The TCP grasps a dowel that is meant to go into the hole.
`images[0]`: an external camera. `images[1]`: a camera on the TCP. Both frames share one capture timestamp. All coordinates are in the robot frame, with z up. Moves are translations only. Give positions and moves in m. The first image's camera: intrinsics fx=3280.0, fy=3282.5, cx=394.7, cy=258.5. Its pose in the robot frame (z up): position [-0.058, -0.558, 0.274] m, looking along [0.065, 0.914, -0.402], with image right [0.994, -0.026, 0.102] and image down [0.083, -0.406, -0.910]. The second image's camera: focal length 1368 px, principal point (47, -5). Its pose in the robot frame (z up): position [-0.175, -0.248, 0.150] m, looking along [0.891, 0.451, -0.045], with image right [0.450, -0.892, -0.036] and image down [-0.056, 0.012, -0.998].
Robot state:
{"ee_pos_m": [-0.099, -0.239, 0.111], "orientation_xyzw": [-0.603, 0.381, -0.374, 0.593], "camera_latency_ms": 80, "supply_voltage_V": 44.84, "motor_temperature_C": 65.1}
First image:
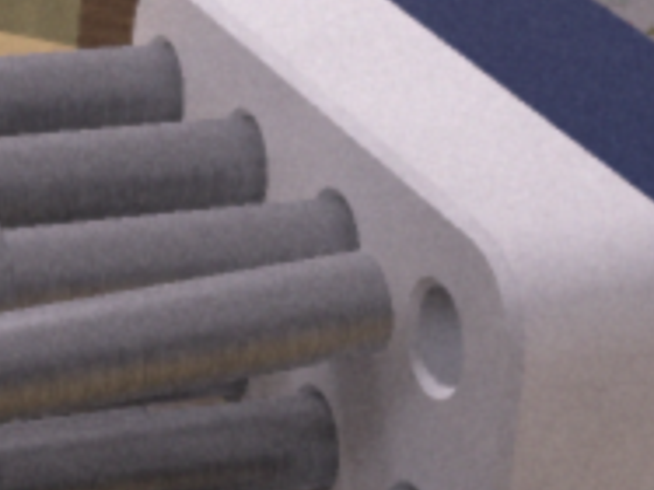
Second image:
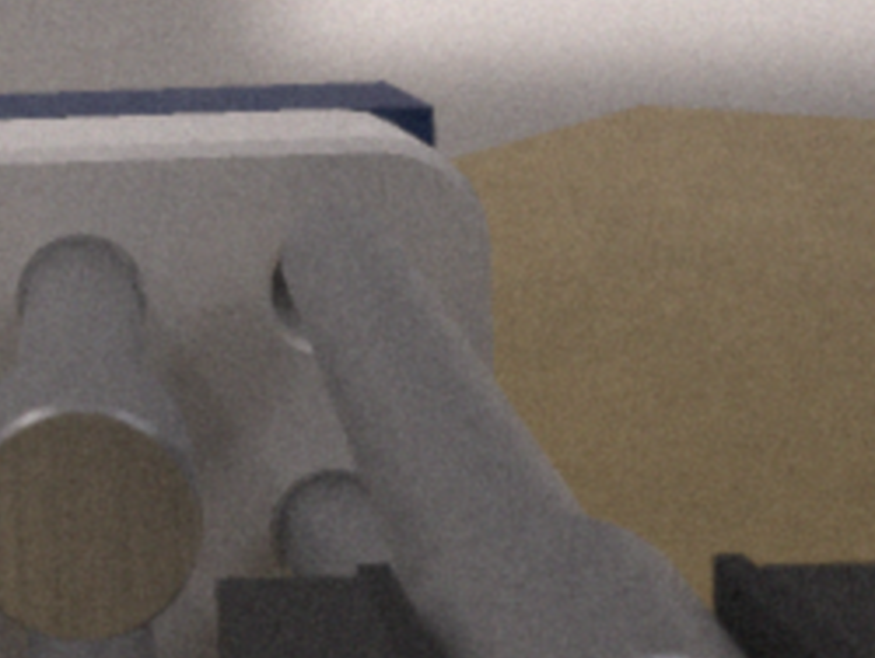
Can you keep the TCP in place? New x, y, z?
[-0.099, -0.239, 0.111]
